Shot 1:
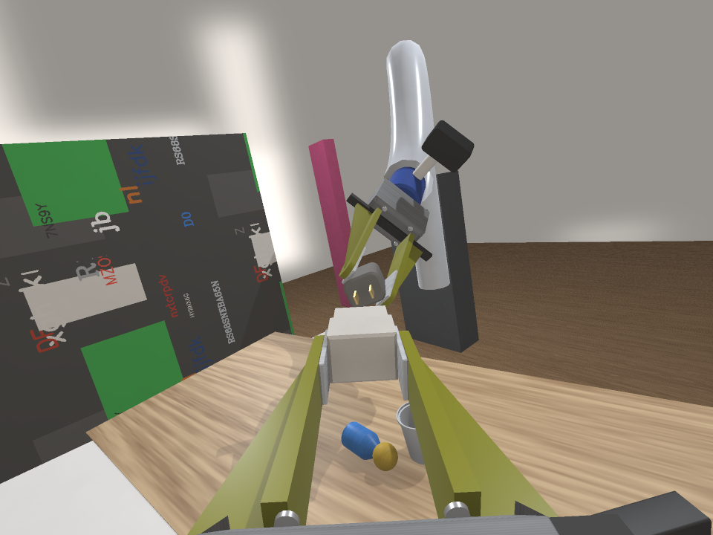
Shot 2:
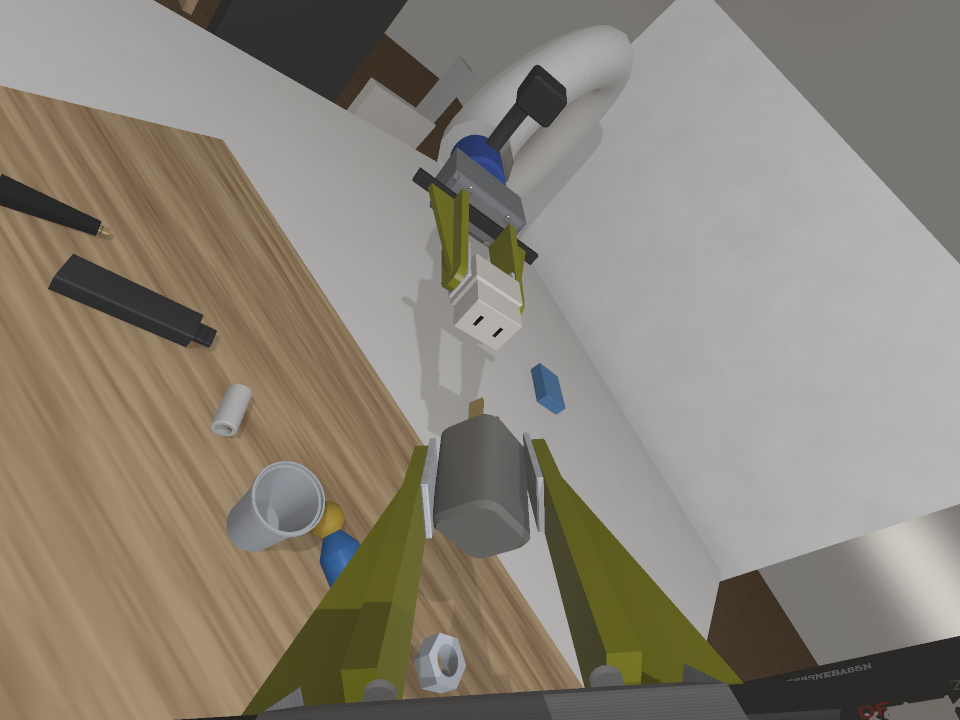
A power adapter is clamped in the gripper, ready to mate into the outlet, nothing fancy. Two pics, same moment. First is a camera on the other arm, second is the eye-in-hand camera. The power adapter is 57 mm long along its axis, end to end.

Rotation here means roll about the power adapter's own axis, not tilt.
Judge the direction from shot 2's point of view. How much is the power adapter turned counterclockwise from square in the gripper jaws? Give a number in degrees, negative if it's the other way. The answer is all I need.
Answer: 30

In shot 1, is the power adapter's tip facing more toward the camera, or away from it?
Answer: toward

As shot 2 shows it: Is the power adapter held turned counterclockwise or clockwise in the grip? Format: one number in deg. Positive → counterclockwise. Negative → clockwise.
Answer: 30
